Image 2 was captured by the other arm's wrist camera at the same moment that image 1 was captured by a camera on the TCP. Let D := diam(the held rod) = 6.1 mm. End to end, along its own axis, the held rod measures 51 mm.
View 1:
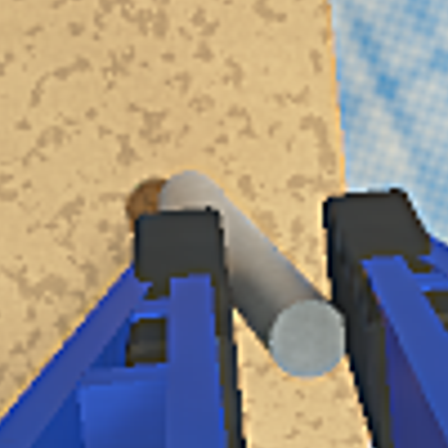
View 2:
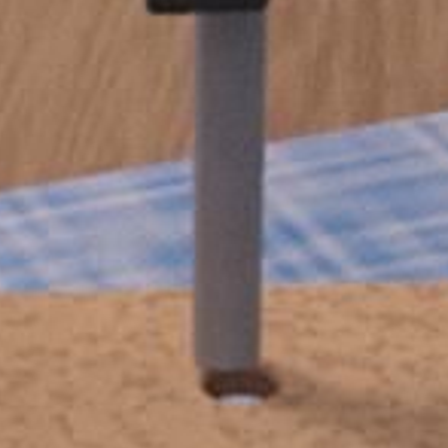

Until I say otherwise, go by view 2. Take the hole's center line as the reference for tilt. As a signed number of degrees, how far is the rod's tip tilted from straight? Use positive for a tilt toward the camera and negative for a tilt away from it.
+9.6°

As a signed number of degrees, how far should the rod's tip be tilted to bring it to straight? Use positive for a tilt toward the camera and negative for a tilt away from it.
-9.6°

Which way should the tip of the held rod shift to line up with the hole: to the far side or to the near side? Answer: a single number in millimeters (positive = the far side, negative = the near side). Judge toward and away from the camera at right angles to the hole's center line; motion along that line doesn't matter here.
-3

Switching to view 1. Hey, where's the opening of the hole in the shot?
(157, 213)

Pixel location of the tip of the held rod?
(189, 200)

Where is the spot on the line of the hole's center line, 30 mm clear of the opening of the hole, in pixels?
(155, 295)

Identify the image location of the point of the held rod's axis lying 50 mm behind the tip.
(306, 337)

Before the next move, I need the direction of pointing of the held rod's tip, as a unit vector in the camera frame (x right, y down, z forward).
[-0.22, -0.21, 0.95]

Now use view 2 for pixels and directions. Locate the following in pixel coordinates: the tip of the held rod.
(226, 358)

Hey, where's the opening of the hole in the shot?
(241, 383)

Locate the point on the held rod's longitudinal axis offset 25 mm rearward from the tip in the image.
(229, 78)

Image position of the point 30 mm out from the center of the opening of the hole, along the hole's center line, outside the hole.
(248, 59)

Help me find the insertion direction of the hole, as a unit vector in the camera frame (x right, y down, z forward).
[0.09, 0.83, 0.54]

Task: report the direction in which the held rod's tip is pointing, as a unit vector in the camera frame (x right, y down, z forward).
[0.07, 0.91, 0.40]

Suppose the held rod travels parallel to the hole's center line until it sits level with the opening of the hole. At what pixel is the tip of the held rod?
(225, 365)

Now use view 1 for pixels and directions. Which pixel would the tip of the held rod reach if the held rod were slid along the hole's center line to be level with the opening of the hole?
(189, 198)

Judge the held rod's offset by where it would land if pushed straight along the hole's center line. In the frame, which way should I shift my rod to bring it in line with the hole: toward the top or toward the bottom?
bottom

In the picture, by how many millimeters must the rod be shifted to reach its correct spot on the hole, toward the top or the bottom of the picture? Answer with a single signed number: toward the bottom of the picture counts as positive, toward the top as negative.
+1 mm

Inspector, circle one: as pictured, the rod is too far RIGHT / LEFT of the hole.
Right

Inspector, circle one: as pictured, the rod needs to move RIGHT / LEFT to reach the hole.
Left
